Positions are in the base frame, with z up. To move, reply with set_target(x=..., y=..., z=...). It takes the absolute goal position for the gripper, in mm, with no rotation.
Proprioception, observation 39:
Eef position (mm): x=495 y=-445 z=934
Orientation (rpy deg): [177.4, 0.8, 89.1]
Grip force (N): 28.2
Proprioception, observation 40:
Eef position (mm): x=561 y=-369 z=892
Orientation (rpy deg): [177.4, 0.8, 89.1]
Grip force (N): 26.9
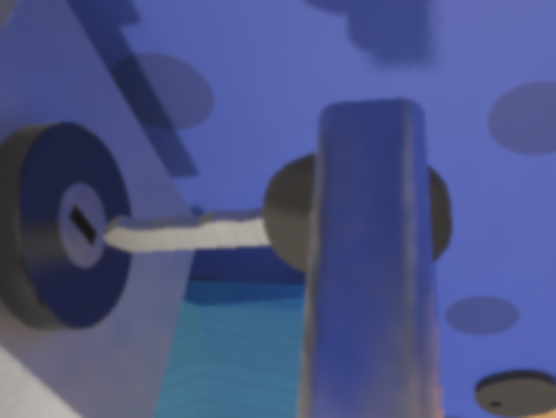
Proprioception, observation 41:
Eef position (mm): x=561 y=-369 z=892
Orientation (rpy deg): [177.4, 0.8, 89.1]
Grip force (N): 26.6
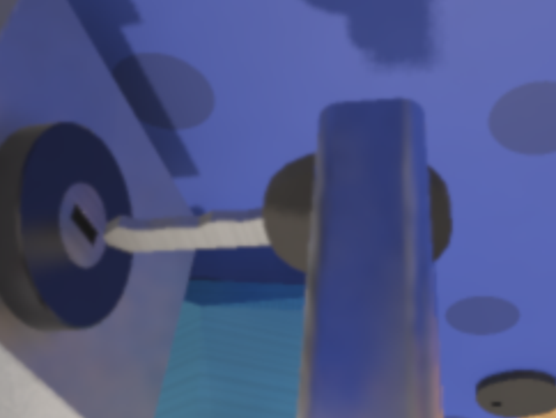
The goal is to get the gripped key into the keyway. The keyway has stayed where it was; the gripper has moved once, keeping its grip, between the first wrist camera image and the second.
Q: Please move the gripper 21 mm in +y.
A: set_target(x=561, y=-348, z=892)

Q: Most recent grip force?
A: 26.6 N
